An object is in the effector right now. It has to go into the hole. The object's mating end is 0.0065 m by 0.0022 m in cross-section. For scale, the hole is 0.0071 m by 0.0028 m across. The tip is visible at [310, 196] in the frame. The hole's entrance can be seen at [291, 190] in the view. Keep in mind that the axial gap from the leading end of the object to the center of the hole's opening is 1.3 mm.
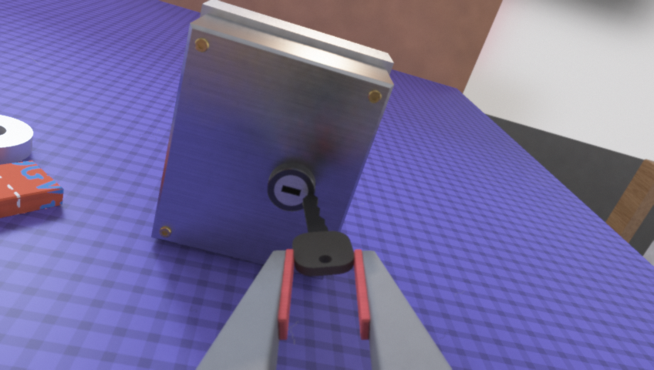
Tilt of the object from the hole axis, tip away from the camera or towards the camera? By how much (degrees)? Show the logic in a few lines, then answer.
Tip at [310, 196]
30 mm back along its center line: [321, 243]
If it were straight, that would be at [308, 240]
The difference has a component of 3.3 px away from the camera
At about 2.72 px/mm, that's 3.3 / 2.72 = 1.2 mm
Its back end leans asin(1.2 / 30) = 2° that way, so its tip points towards the camera
Answer: 2° towards
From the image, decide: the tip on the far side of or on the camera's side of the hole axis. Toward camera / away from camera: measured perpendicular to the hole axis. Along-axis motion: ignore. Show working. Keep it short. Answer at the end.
Tip at [310, 196], hole at [291, 190]
Gap along the axis ≈ 1.3 mm
Pushed straight in, it lands at [310, 195]
Its miss has a component of 2.6 px away from the camera
Scale that way ≈ 2.42 px/mm
Offset = 2.6 / 2.42 = 1.1 mm
Answer: far side
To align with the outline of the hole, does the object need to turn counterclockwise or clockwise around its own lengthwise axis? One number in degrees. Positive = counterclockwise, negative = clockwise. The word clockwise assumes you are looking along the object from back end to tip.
-17
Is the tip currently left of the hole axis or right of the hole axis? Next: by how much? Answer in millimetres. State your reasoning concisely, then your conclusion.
Tip at [310, 196], hole at [291, 190]
Gap along the axis ≈ 1.3 mm
Pushed straight in, it lands at [310, 195]
Its miss has a component of 19.8 px right
Scale that way ≈ 2.71 px/mm
Offset = 19.8 / 2.71 = 7.3 mm
Answer: 7.3 mm right
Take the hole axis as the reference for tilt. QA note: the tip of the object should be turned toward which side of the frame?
Right
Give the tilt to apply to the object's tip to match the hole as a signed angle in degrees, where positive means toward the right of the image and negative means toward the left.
+8°
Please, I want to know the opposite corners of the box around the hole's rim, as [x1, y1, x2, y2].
[280, 184, 301, 196]
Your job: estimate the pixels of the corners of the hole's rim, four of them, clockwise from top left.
[282, 184], [301, 189], [299, 196], [280, 191]
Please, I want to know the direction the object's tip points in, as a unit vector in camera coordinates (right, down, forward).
[-0.13, -0.46, 0.88]
